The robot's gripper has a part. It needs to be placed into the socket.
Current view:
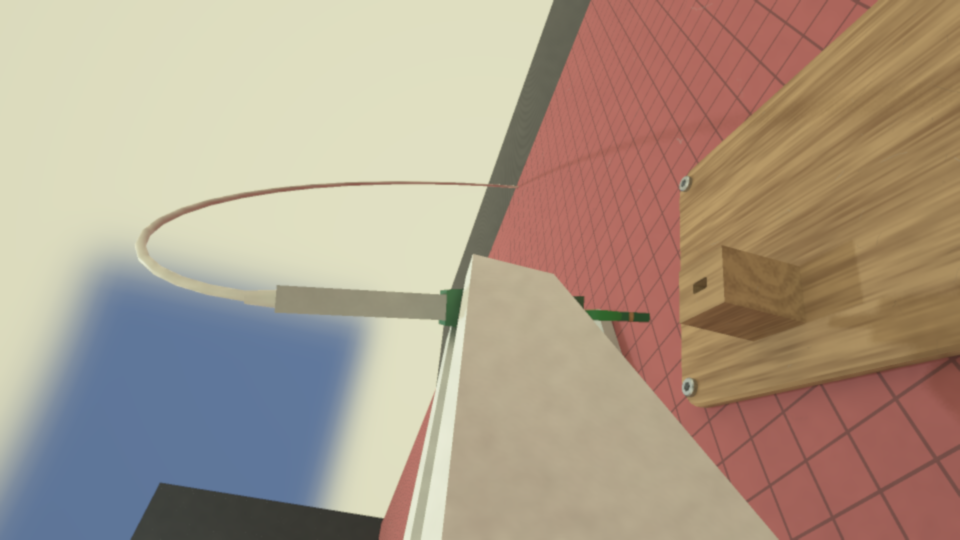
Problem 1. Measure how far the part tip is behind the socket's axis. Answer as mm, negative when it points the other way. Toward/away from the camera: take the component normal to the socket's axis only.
0.7

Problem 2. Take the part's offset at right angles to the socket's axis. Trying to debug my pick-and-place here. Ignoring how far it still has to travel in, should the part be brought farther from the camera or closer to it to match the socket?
Closer

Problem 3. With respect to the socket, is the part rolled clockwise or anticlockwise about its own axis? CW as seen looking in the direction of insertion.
Clockwise

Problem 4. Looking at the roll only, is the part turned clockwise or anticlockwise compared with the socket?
Clockwise

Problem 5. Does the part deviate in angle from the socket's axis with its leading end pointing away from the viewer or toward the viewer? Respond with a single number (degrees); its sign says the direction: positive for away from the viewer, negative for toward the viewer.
5

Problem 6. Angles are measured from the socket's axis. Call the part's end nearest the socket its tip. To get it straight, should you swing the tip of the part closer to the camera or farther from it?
closer

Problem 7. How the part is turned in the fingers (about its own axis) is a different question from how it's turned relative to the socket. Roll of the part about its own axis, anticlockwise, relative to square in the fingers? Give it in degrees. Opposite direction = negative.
30

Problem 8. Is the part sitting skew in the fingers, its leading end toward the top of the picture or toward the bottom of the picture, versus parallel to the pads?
Up

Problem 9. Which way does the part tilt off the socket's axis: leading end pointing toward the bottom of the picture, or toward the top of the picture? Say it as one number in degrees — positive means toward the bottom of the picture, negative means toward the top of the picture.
-9

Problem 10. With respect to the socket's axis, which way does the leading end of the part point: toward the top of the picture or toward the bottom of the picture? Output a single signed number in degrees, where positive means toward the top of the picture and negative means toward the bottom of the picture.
9

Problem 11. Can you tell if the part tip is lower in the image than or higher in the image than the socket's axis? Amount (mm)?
10.1 mm lower

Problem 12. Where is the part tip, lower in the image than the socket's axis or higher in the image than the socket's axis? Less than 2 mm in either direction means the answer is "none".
Lower

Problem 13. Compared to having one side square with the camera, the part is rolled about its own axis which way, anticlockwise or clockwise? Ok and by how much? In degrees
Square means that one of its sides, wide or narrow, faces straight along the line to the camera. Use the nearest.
0°

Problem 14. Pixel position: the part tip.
x=644, y=317

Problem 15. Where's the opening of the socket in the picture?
x=699, y=285

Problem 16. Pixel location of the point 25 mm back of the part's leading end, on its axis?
x=540, y=312

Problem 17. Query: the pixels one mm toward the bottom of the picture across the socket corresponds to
4.4

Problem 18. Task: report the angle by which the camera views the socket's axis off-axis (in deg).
58

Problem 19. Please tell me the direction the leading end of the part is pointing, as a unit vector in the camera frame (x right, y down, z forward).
[0.97, 0.07, 0.23]

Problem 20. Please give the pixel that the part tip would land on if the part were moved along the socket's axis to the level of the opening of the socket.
x=687, y=327

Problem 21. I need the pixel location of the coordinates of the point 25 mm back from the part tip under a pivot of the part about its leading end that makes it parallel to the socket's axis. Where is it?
x=541, y=292

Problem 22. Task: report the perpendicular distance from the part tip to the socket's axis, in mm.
10.1
